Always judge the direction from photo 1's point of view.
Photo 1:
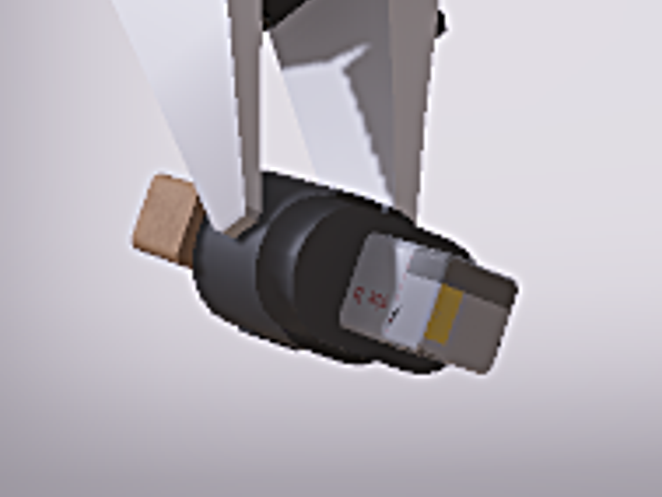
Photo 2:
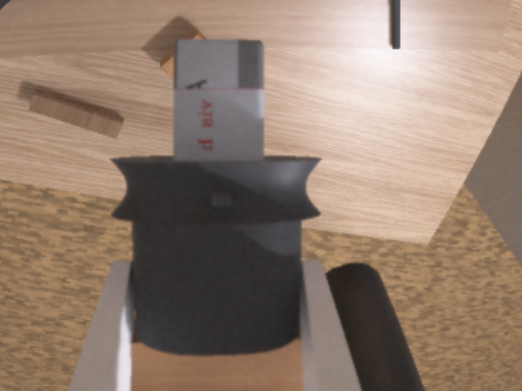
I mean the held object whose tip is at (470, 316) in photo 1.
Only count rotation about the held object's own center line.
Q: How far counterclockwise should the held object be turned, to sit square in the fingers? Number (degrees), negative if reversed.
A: -5
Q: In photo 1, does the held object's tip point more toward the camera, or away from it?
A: toward
